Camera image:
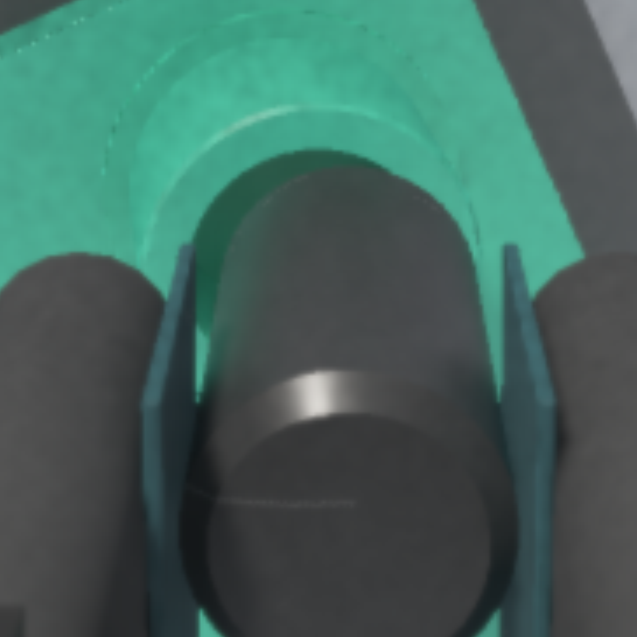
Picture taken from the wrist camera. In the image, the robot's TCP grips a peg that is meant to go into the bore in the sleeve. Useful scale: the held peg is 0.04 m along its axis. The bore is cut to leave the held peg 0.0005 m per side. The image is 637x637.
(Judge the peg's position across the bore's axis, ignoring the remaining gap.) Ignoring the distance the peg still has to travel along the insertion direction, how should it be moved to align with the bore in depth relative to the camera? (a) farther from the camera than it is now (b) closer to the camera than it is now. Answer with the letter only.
a

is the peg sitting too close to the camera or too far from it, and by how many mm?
too close to the camera, 2.2 mm
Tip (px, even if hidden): (349, 283)
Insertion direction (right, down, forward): [-0.14, -0.19, 0.97]

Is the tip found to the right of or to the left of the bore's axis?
Right
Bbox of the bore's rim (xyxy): [186, 149, 438, 390]
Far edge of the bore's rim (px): (354, 381)
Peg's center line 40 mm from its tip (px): (349, 545)
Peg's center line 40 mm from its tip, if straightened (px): (458, 563)
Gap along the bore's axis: 10.0 mm

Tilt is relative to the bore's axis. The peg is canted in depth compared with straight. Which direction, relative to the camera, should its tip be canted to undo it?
Toward the camera
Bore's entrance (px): (313, 271)
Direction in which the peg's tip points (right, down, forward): [0.00, -0.16, 0.99]
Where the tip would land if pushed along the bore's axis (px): (330, 234)

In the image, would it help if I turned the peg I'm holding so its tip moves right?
No

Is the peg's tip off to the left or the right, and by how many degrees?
The right, 7°
